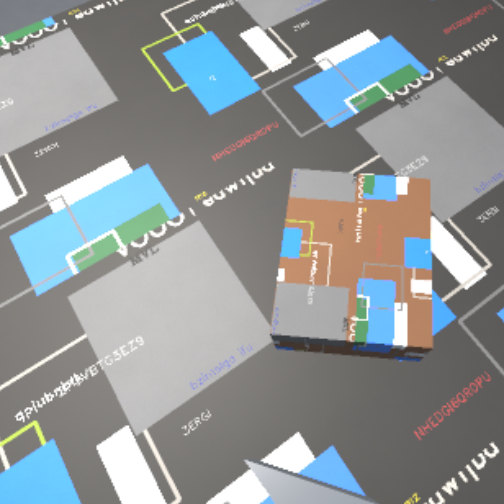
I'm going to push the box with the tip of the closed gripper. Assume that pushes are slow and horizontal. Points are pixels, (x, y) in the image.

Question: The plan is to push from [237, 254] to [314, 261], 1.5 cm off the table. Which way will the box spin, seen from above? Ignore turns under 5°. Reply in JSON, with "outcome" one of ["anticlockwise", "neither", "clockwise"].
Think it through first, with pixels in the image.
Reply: In the image, it goes mostly right.
The center of mass is at [354, 262].
The push's line passes through the center of mass.
Pushing right, through the center of mass, slides it with almost no turn.
Answer: {"outcome": "neither"}
